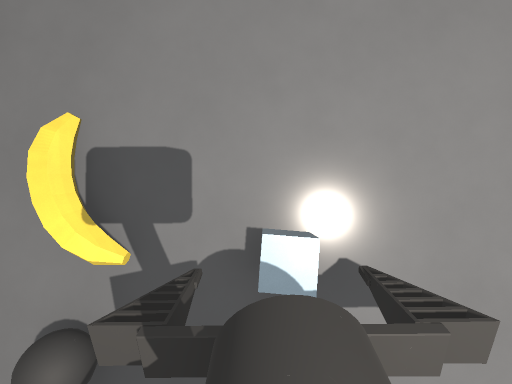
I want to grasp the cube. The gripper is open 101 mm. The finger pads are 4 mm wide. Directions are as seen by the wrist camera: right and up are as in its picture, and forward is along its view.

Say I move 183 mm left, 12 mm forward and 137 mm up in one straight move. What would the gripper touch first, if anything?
The cube

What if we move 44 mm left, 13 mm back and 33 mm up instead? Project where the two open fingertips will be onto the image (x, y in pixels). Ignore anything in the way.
(124, 223) and (292, 220)
